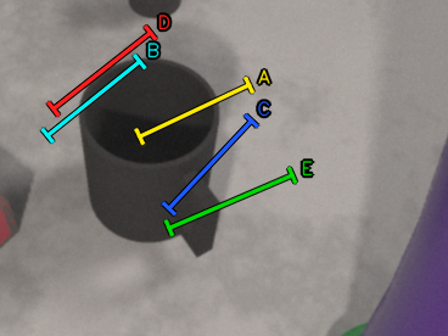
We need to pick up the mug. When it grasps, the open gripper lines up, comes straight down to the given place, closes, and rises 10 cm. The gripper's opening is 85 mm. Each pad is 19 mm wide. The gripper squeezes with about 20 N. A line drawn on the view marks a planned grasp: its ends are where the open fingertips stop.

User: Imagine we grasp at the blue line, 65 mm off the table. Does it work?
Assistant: Yes
